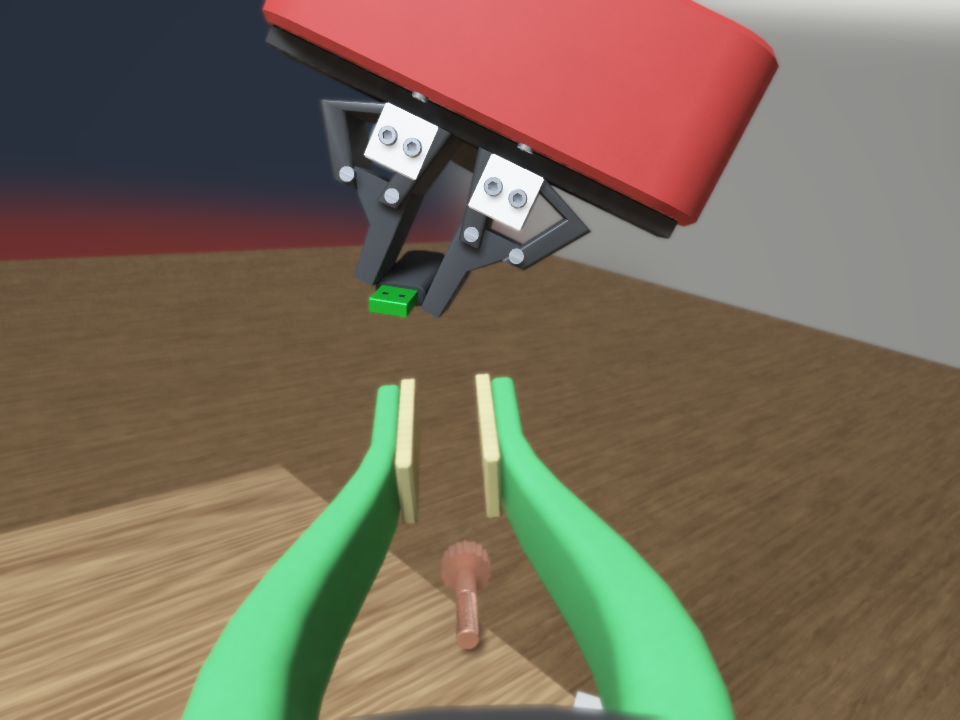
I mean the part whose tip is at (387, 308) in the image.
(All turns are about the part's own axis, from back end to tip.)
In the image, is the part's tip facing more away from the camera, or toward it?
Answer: toward
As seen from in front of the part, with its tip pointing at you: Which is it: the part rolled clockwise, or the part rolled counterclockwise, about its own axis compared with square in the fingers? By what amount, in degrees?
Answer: counterclockwise, 18.6°
